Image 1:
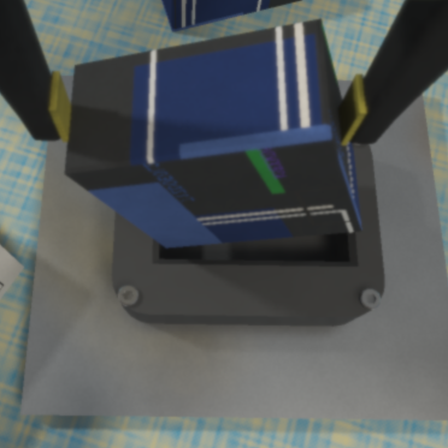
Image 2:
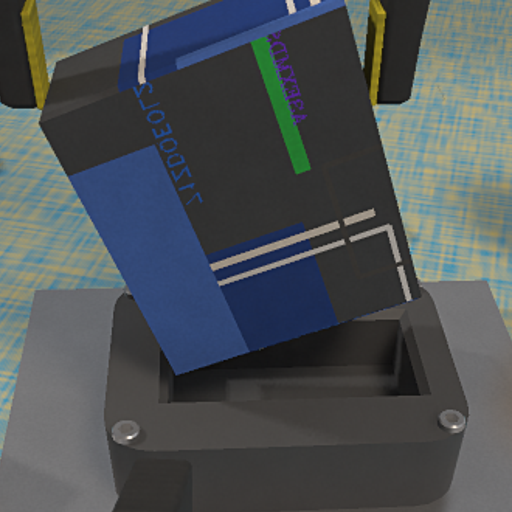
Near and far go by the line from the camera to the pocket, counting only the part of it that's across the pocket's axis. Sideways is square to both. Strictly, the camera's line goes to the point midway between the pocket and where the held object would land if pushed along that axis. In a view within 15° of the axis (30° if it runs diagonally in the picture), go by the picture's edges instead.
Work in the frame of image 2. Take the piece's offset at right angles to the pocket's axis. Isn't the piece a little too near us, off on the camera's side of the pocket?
No

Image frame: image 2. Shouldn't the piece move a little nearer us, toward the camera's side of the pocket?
Yes

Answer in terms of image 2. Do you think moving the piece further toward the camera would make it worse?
No

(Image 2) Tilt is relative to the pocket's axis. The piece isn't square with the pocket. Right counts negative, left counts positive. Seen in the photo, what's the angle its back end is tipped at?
20°

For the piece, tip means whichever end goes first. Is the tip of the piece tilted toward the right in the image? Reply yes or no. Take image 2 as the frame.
yes
